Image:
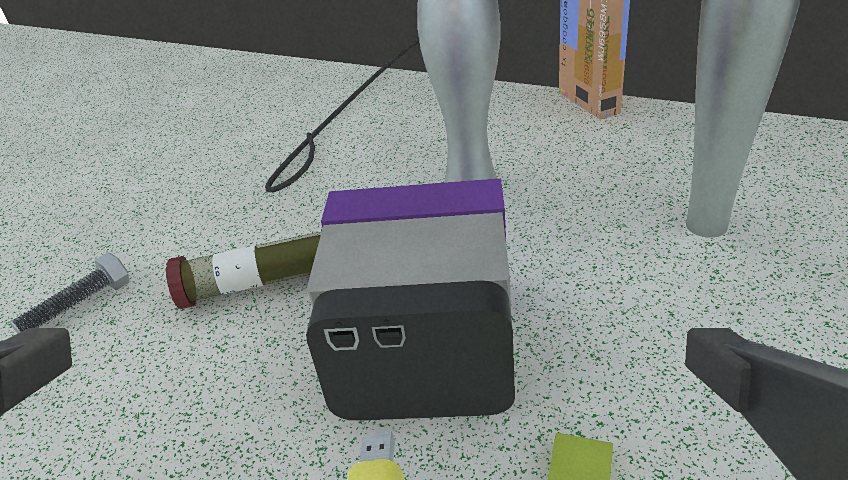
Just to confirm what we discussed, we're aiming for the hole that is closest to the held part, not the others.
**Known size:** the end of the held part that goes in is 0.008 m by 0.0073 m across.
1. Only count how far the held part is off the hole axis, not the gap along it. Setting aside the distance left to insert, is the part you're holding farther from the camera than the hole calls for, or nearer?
Farther
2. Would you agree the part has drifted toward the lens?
No
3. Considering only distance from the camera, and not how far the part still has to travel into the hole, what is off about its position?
It is too far from the camera
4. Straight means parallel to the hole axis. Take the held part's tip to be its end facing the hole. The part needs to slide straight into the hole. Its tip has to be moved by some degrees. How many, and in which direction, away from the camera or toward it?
9 degrees, toward the camera.
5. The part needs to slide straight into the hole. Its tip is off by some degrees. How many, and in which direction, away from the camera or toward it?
9 degrees, away from the camera.
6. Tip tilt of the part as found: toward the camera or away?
As found, the tip is tilted 9° away from the camera.
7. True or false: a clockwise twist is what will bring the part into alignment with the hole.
True
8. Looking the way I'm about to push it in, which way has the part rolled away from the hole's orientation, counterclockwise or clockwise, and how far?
Counterclockwise, 6°.
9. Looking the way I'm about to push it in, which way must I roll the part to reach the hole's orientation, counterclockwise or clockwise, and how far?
Clockwise, 6°.
